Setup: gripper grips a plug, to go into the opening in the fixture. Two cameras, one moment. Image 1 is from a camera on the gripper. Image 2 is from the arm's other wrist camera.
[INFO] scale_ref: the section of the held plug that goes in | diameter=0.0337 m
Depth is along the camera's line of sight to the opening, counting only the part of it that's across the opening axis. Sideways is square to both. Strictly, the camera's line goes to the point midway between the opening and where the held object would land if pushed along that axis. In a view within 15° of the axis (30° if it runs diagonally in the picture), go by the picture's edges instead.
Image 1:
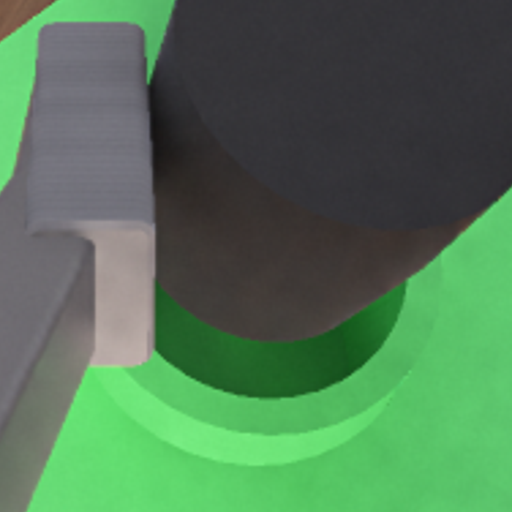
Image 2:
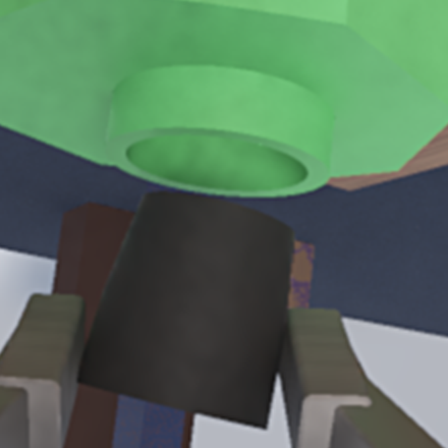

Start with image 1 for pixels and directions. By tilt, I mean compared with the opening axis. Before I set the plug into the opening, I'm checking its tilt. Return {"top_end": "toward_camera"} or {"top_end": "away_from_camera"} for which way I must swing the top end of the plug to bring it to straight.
{"top_end": "toward_camera"}

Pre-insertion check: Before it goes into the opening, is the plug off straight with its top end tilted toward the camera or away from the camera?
Its top end is tilted 4° away from the camera.

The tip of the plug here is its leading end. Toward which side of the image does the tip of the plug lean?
Left

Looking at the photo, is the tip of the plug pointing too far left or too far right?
It's pointing too far left.

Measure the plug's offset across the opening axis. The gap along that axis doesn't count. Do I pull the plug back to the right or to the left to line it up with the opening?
right

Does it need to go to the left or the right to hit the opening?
right
